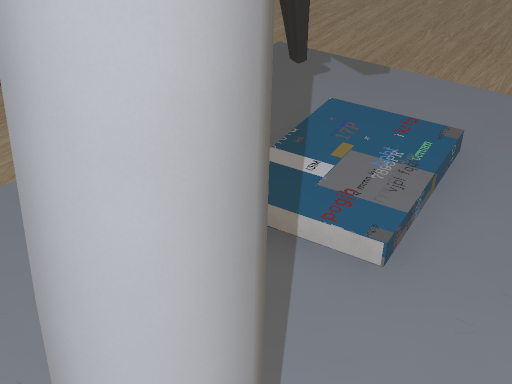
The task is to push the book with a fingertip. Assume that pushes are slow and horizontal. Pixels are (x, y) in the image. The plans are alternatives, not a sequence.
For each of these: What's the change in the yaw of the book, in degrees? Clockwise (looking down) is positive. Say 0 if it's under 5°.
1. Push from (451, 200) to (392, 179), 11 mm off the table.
0
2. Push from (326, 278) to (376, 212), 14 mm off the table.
-9
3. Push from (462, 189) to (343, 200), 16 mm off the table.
28
